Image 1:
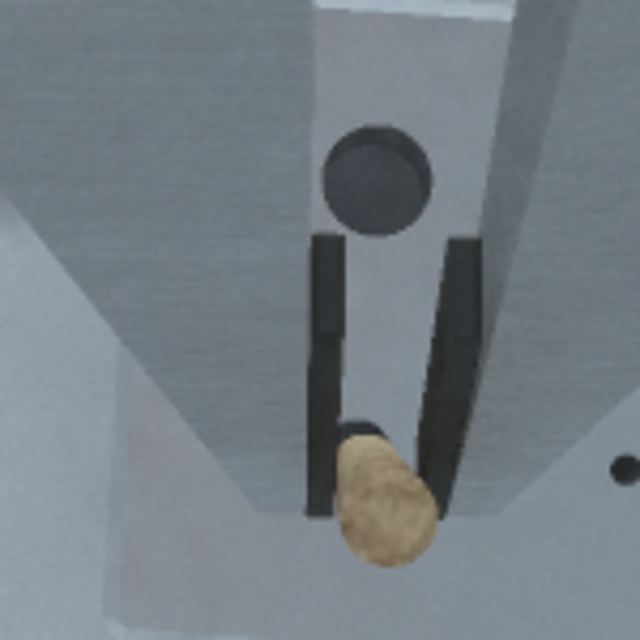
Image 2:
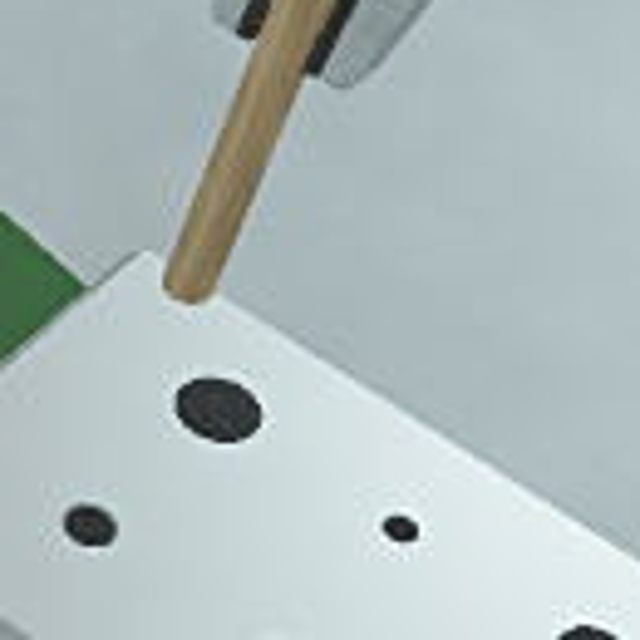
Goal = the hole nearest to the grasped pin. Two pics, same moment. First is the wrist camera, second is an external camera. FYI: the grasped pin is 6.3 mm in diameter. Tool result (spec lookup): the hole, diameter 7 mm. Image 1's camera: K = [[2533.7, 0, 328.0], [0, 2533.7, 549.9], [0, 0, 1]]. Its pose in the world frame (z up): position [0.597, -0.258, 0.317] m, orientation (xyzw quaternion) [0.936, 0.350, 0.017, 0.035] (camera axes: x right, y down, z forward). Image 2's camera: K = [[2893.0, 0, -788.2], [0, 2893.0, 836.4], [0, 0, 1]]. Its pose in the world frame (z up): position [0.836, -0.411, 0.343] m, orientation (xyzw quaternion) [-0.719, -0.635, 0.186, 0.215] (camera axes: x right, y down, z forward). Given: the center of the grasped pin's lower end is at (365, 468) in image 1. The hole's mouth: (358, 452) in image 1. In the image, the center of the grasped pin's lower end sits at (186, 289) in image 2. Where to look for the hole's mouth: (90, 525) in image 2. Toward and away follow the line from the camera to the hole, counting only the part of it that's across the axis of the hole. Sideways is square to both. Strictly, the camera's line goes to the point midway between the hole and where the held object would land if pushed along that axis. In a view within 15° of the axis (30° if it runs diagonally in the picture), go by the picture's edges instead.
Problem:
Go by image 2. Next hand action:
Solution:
It's lined up and straight, so push it straight in.
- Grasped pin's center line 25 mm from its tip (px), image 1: (372, 482)
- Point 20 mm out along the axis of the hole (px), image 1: (361, 459)
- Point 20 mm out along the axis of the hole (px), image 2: (131, 425)
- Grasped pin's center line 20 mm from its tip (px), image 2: (236, 167)
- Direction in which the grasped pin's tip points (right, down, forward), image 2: [-0.01, 0.54, 0.84]
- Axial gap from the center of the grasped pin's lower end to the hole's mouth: 44.4 mm
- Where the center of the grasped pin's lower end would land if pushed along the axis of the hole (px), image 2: (90, 523)
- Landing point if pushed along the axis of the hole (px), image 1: (356, 450)
